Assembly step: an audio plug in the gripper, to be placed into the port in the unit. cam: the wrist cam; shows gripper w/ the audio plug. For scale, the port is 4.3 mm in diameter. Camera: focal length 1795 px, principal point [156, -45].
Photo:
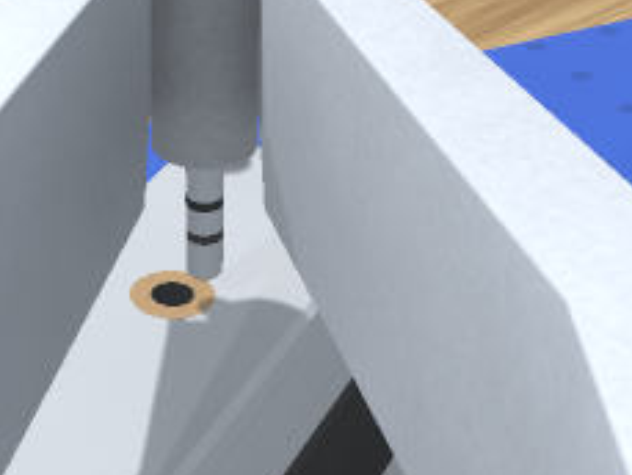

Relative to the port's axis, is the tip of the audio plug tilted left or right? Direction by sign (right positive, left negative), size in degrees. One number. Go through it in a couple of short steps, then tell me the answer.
Tip at [204, 273]
20 mm back along its center line: [204, 85]
If it were straight, that would be at [209, 84]
The difference has a component of 5.3 px left
At about 11.0 px/mm, that's 5.3 / 11.0 = 0.5 mm
Its rear end leans asin(0.5 / 20) = 1° that way, so its tip points right
Answer: +1
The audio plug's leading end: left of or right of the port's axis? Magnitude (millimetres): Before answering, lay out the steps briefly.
Tip at [204, 273], port at [172, 294]
Gap along the axis ≈ 3.2 mm
Pushed straight in, it lands at [203, 302]
Its miss has a component of 31.1 px right
Scale that way ≈ 10.4 px/mm
Offset = 31.1 / 10.4 = 3.0 mm
Answer: right, 3.0 mm
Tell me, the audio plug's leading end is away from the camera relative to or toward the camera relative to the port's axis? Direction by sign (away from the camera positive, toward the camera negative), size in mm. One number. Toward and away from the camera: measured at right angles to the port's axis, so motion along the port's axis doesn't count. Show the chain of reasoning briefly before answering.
Tip at [204, 273], port at [172, 294]
Gap along the axis ≈ 3.2 mm
Pushed straight in, it lands at [203, 302]
Its miss has a component of 6.9 px toward the camera
Scale that way ≈ 5.79 px/mm
Offset = 6.9 / 5.79 = 1.2 mm
Answer: -1.2
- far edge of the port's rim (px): [173, 282]
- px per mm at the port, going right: 10.4
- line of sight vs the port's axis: 57°
